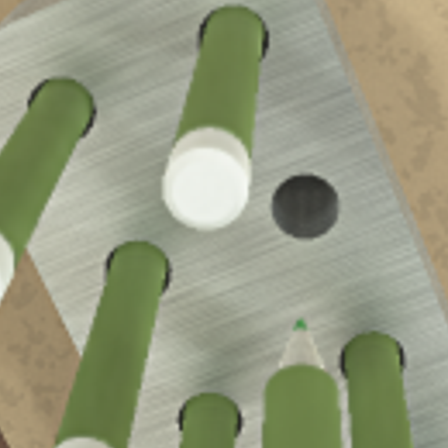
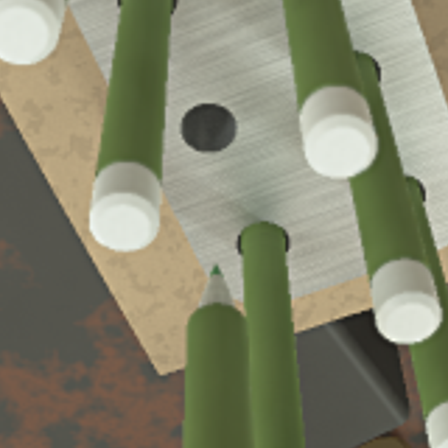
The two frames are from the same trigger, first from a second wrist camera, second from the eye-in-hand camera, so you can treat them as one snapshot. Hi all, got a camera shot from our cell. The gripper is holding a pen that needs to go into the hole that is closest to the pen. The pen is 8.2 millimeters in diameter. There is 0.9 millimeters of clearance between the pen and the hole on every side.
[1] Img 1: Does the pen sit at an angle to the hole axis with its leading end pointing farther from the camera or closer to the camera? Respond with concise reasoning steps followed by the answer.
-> Leading end at (300, 320)
20 mm back along its center line: (301, 414)
If it were straight, that would be at (301, 397)
The difference has a component of 18.0 px farther from the camera
At about 8.45 px/mm, that's 18.0 / 8.45 = 2.1 mm
Its tail end leans asin(2.1 / 20) = 6° that way, so its leading end points closer to the camera
So: Closer
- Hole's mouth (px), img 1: (305, 206)
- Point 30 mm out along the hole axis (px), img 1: (307, 285)
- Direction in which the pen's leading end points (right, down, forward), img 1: [-0.01, -0.45, 0.89]
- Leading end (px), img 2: (216, 267)
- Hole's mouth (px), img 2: (208, 128)
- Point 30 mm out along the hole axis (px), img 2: (209, 224)
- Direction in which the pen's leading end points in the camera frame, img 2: [-0.01, -0.45, 0.89]
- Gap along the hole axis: 41.0 mm
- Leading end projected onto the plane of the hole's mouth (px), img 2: (214, 128)
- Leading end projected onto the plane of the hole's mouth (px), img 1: (299, 206)
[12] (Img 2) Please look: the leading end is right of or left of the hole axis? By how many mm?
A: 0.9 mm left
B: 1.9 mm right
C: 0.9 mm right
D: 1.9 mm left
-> C
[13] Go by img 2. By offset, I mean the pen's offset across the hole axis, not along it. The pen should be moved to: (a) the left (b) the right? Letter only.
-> a
